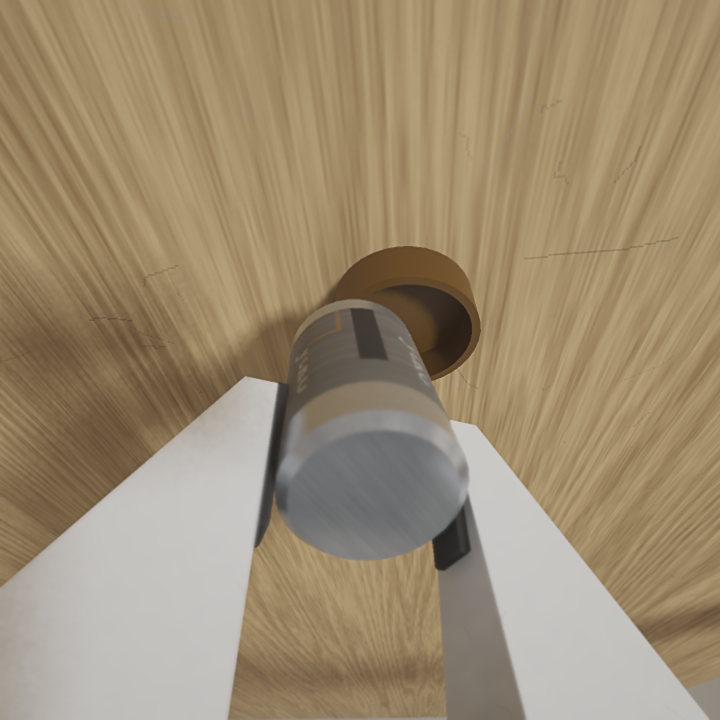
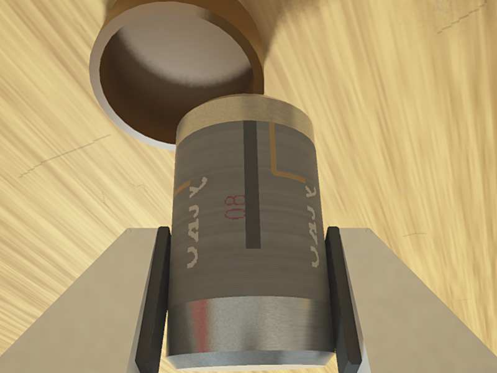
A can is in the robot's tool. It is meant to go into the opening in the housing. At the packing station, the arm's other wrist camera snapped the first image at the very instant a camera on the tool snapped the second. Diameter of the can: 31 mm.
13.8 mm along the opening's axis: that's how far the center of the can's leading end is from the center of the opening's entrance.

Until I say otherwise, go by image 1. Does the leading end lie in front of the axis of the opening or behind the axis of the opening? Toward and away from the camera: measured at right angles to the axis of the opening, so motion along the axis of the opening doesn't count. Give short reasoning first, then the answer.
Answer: Image 1: leading end at [351, 354], opening at [405, 338]
Image 2: leading end at [245, 128], opening at [178, 87]
Let g be the gap along the axis, d the offset away from image 1's camera, and s the offset to the right in image 1
s ≈ -14.6 mm
In image 1 it looks 2.7 mm out along the axis: 0.69 g + 0.72 d + 0.06 s = 2.7
In image 2 it looks 5.8 mm out along the axis: 0.57 g - 0.65 d + 0.51 s = 5.8
Solving: g = 13.8 mm, d = -8.3 mm
Final answer: In front

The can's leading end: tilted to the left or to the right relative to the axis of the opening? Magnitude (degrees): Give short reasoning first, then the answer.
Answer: Leading end at [351, 354]
50 mm back along its center line: [374, 496]
If it were straight, that would be at [348, 554]
The difference has a component of 31.8 px to the right
At about 5.96 px/mm, that's 31.8 / 5.96 = 5.3 mm
Its tail end leans asin(5.3 / 50) = 6° that way, so its leading end points to the left
Final answer: Left, 6 deg

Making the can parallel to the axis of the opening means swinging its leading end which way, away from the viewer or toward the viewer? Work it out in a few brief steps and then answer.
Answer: If it were straight, the can would be seen about 46° from end-on
It's seen about 27° from end-on
Its tail end leans 46 - 27 = 19° toward the viewer, so its leading end points away from the viewer
Final answer: Toward
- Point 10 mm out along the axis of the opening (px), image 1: [407, 363]
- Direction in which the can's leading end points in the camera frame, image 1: [-0.09, -0.46, 0.89]
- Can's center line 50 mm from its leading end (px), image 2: [250, 363]
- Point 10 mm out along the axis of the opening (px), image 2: [173, 111]
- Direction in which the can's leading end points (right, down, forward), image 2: [-0.02, -0.91, 0.41]
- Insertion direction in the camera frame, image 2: [0.00, -0.72, 0.69]
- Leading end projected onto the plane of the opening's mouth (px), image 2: [245, 94]
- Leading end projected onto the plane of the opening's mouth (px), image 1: [352, 318]

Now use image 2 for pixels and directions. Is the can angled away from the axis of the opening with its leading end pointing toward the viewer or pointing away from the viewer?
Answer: Toward

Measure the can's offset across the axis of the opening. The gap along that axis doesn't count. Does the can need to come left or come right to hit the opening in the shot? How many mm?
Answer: Left, 16.8 mm

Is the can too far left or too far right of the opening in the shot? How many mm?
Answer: Right, 16.8 mm
